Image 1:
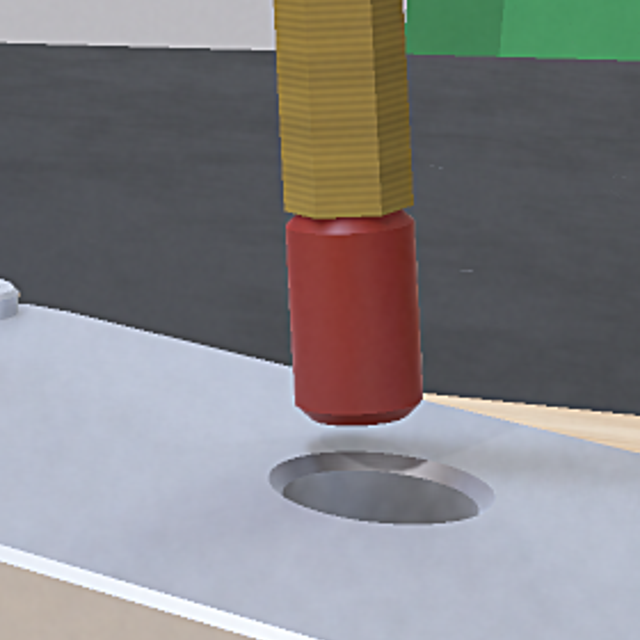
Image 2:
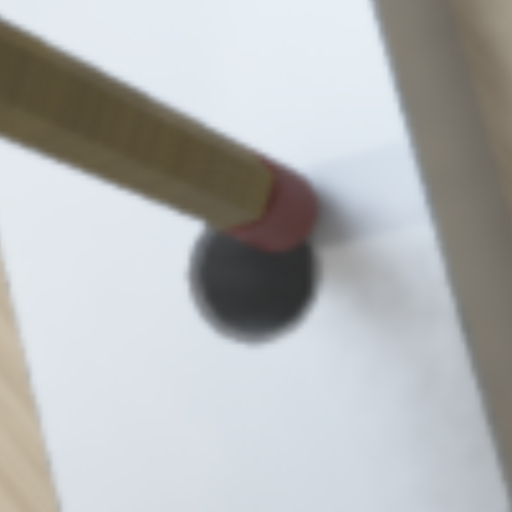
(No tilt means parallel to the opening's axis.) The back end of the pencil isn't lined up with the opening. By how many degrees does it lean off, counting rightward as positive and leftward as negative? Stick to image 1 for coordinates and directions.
-8°
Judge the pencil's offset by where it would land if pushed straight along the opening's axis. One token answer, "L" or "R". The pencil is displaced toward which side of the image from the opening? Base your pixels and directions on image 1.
L
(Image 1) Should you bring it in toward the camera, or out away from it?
In toward the camera
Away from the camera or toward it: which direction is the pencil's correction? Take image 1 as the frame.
Toward the camera.
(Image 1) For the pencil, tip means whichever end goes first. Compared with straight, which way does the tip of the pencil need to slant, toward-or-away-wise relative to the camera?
Away from the camera
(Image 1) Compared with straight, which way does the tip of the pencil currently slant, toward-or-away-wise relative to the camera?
Toward the camera
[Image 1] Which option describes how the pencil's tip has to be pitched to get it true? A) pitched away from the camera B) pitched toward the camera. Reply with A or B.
A
